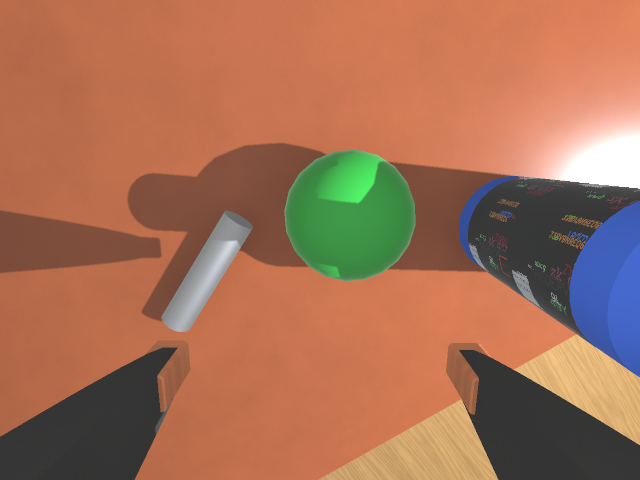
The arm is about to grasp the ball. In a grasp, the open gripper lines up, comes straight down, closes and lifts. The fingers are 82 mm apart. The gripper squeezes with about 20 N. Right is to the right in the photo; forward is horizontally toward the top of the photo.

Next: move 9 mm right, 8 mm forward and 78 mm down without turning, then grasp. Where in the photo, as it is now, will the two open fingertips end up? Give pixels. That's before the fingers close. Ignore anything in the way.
[258, 262] and [415, 263]

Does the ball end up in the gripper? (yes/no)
no
